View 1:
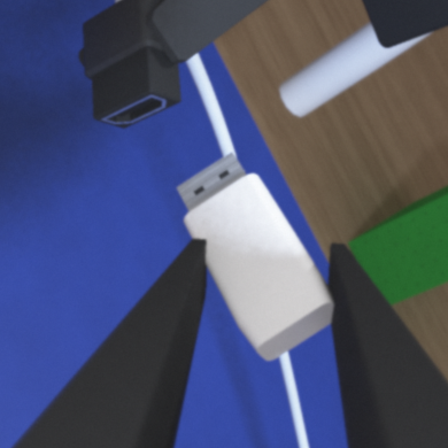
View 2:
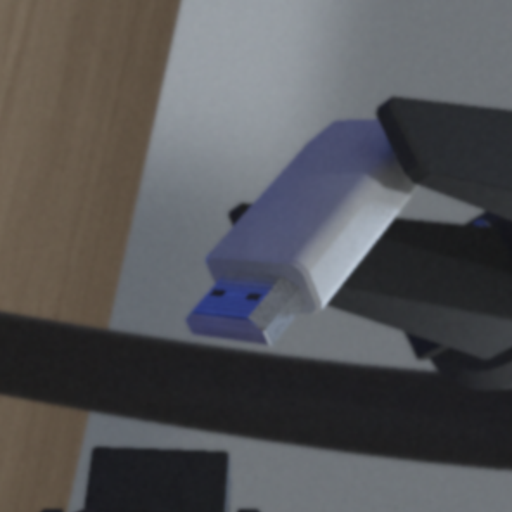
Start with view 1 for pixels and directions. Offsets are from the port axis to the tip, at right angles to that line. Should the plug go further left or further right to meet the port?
left

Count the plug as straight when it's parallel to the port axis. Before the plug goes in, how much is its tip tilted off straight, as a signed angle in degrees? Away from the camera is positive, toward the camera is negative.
+24°

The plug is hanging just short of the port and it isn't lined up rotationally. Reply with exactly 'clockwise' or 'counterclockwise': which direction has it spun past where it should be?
clockwise

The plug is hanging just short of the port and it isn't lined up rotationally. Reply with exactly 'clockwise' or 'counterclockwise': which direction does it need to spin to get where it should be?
counterclockwise

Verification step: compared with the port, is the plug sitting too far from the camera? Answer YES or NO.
YES

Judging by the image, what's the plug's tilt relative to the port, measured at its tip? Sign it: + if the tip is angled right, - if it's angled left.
-18°
